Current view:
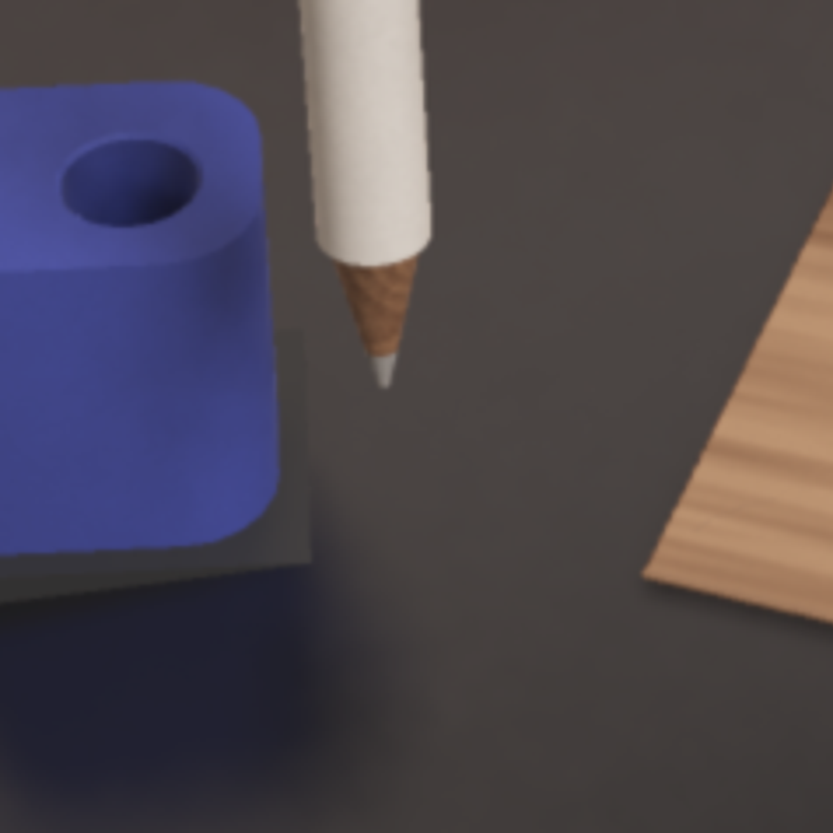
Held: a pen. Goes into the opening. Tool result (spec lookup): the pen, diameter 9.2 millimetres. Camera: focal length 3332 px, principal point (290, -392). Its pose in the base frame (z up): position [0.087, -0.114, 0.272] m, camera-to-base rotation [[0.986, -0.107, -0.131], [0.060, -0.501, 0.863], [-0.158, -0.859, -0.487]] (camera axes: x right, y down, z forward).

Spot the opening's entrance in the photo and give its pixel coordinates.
(129, 178)
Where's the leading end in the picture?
(383, 384)
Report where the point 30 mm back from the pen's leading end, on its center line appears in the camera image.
(363, 67)
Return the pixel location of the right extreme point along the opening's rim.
(198, 173)
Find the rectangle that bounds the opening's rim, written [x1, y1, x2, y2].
[60, 135, 197, 223]
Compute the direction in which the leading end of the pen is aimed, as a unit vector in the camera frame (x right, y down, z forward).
[0.06, 0.92, 0.39]
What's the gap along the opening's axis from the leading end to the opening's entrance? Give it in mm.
0.2 mm
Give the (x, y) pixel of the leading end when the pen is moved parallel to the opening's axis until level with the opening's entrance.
(383, 386)
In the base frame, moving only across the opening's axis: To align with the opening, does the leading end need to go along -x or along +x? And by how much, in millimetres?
-x, 23.7 mm
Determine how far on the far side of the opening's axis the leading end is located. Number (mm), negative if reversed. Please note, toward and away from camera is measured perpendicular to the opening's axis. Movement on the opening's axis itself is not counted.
-29.1
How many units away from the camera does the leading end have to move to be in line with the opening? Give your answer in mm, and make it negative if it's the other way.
29.1
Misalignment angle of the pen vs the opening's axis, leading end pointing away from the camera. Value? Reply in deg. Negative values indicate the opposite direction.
-7
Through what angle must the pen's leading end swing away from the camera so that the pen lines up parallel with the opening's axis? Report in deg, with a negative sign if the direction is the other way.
7
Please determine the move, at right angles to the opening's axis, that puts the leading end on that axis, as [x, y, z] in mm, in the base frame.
[-23.7, 26.5, 2.4]
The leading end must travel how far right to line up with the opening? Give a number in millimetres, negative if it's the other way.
-20.6
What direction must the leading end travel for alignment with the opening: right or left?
Left
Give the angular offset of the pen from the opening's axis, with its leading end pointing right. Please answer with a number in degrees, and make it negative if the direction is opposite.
1
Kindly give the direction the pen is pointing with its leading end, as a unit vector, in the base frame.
[-0.08, -0.12, -0.99]
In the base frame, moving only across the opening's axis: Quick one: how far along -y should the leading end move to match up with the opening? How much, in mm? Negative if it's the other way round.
-26.5
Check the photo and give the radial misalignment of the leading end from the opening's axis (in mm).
35.6 mm
